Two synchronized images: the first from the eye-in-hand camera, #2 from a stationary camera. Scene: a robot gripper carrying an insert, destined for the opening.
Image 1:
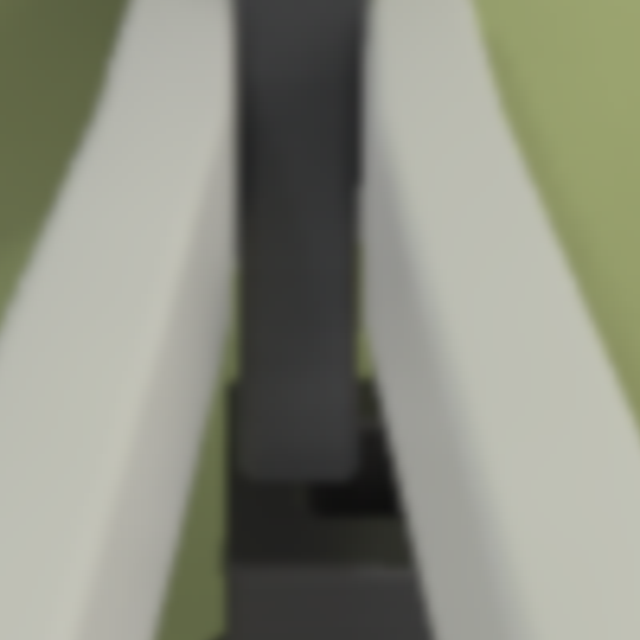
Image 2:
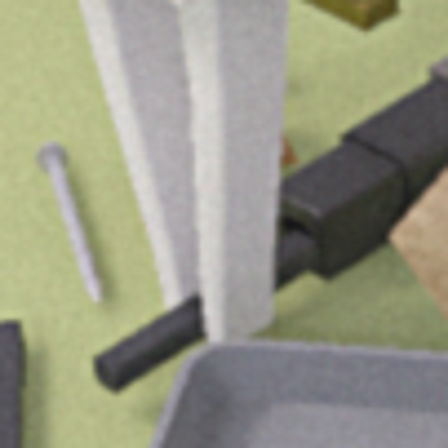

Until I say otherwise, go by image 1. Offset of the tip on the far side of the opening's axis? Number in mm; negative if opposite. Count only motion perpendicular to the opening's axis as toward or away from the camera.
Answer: 0.5
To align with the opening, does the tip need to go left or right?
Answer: right
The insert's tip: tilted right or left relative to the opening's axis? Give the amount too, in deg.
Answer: 0 deg
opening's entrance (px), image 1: (368, 468)
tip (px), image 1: (297, 440)
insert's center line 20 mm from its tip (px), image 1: (298, 216)
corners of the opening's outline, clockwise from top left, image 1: (301, 423), (431, 423), (439, 514), (303, 513)
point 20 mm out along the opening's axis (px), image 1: (375, 243)
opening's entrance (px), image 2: (297, 235)
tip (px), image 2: (306, 249)
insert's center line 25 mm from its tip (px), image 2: (234, 294)
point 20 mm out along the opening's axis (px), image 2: (239, 272)
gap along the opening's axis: 1.9 mm
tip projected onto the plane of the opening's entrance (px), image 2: (311, 245)
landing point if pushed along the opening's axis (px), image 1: (297, 461)
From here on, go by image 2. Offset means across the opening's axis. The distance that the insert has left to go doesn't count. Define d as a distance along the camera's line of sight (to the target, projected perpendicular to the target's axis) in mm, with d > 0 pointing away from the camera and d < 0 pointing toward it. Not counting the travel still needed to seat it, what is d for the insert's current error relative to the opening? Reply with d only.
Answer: -3.3
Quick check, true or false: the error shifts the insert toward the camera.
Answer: True
